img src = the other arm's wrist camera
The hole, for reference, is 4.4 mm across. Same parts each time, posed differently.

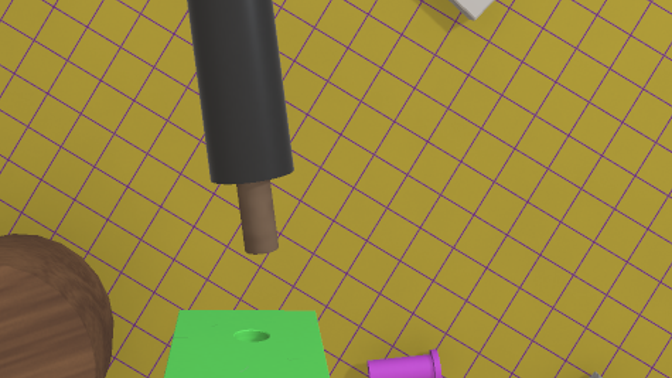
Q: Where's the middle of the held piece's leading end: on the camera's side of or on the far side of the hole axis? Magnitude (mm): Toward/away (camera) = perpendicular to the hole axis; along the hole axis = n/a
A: Camera's side, 3 mm
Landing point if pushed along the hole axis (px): [261, 343]
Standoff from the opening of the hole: 12 mm

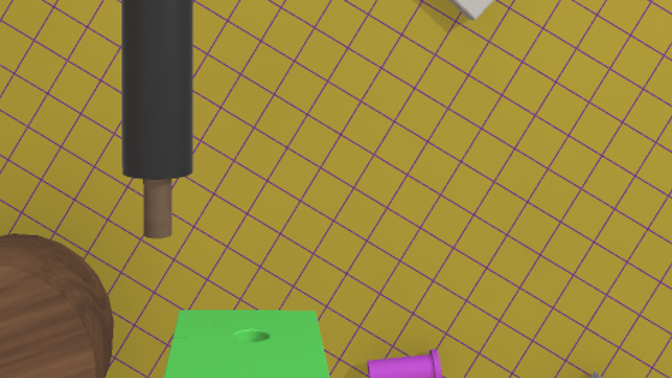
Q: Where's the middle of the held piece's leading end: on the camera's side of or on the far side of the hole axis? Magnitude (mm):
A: Far side, 21 mm
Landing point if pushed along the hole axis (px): [157, 287]
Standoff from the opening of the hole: 8 mm

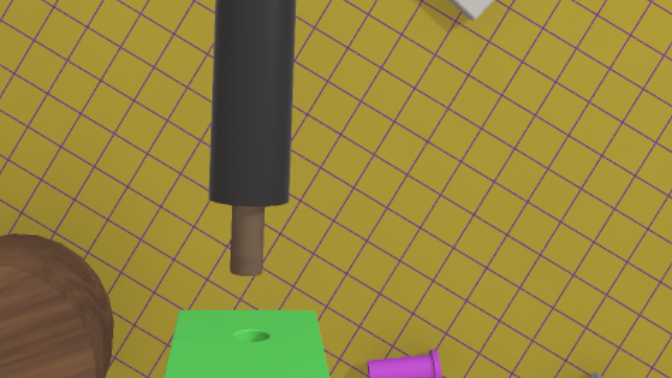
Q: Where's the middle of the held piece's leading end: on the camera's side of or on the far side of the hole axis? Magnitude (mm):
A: Far side, 2 mm
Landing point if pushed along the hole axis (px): [245, 330]
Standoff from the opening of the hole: 7 mm

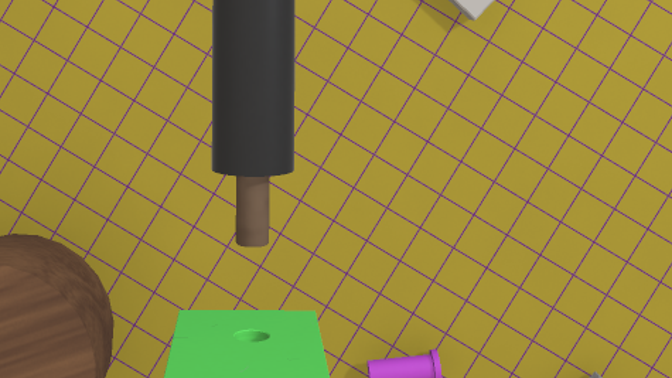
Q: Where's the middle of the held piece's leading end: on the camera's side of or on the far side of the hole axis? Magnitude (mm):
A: 0 mm
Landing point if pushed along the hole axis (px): [251, 335]
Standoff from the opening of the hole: 12 mm

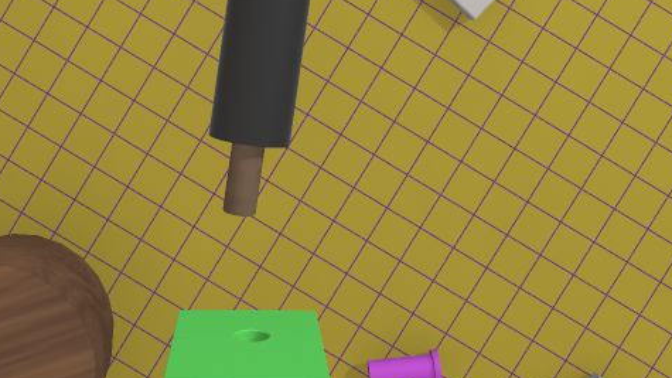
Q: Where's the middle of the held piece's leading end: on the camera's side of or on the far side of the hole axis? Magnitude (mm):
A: Far side, 1 mm
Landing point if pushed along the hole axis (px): [238, 333]
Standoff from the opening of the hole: 15 mm

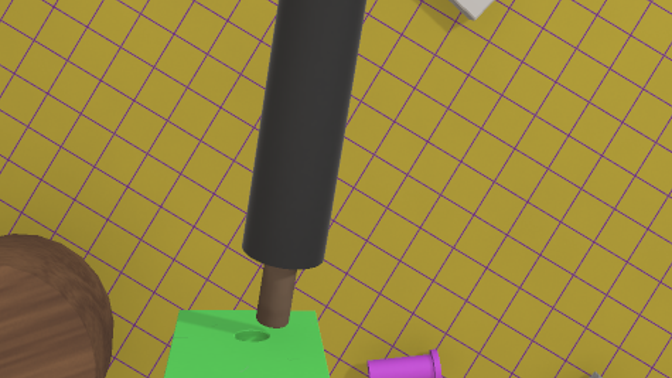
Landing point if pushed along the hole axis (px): [272, 335]
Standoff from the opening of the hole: 2 mm

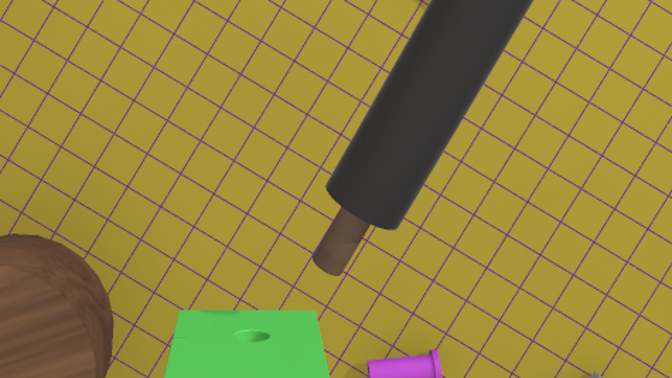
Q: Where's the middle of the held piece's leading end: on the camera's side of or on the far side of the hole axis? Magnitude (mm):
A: Far side, 1 mm
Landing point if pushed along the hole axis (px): [326, 334]
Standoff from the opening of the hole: 9 mm

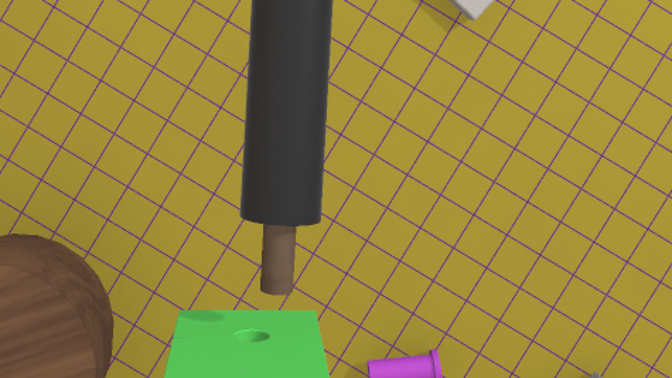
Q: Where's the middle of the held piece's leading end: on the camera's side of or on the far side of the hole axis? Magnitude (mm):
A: Far side, 1 mm
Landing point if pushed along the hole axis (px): [276, 332]
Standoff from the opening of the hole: 5 mm
